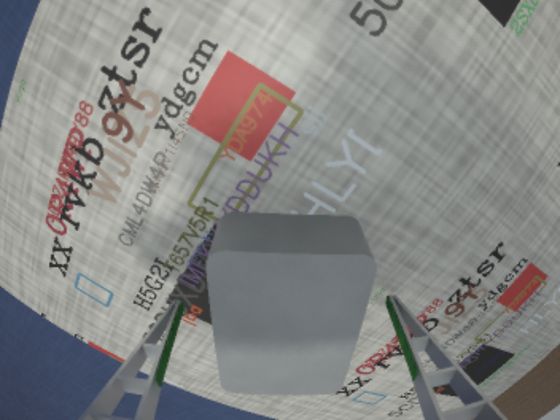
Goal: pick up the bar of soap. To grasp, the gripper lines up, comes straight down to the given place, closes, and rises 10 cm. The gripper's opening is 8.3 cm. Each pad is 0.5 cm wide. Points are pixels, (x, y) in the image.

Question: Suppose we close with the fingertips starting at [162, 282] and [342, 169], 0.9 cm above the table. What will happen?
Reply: It slips out as the fingers close.
